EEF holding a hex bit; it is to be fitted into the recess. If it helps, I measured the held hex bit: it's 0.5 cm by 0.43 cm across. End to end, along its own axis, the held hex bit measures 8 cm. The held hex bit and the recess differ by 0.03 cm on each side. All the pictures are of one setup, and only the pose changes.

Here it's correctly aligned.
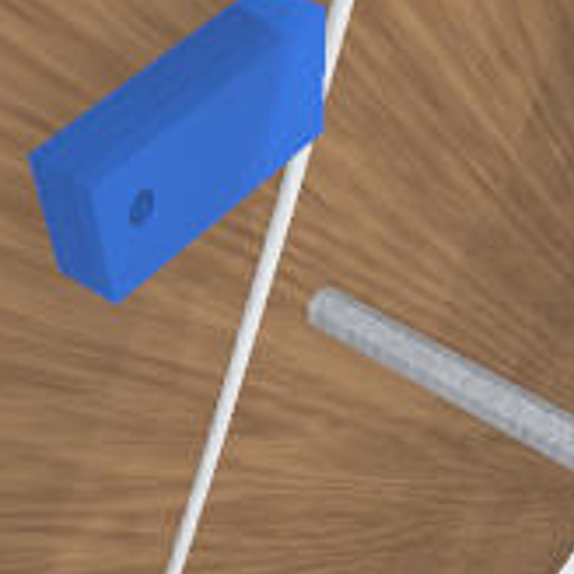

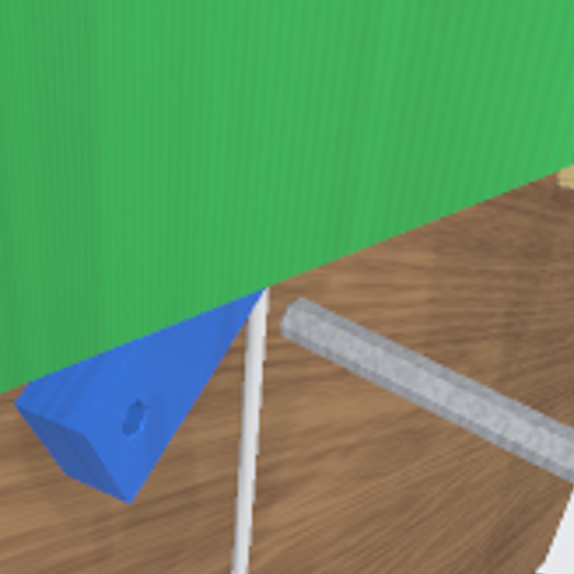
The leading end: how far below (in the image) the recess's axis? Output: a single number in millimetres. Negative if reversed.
-19
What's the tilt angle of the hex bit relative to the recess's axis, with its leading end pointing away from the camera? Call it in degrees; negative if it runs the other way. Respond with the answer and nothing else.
-3
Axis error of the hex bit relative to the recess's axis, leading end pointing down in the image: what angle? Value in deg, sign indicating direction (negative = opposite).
-8
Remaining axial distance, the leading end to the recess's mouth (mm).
21 mm

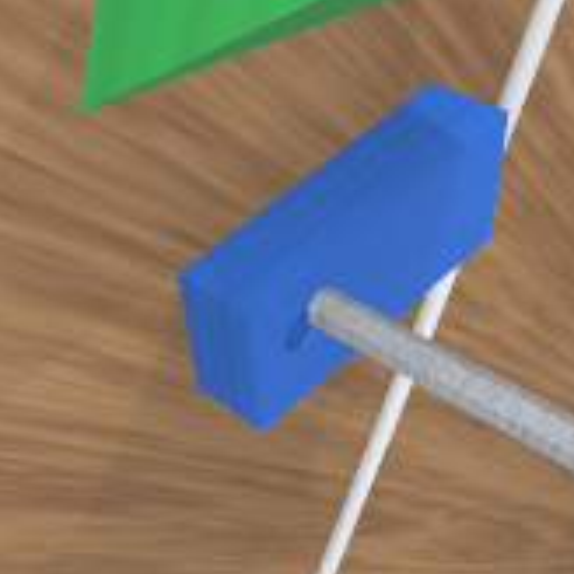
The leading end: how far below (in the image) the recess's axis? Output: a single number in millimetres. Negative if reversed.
-4
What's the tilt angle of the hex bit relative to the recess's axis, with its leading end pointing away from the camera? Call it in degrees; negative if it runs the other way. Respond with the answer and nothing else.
-4
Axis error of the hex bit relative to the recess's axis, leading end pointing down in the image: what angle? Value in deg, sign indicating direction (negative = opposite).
1
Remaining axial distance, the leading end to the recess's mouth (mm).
0 mm

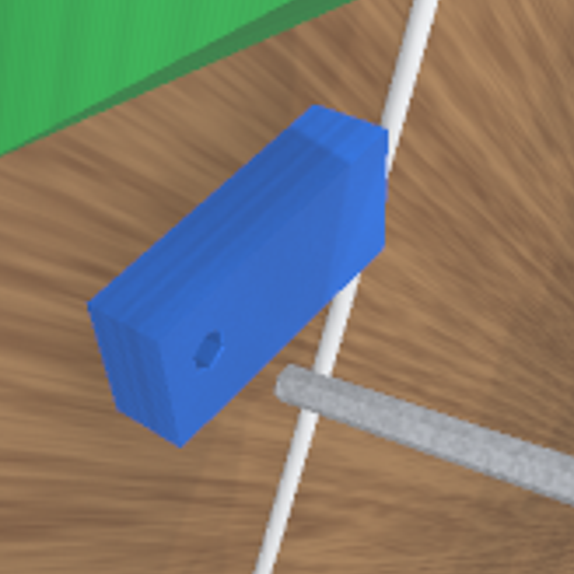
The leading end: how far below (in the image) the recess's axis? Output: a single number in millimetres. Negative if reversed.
-1
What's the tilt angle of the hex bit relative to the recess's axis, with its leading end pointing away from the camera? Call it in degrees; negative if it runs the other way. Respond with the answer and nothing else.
2
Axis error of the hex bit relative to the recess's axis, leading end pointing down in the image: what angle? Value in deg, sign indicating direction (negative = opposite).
7
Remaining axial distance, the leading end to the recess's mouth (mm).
10 mm
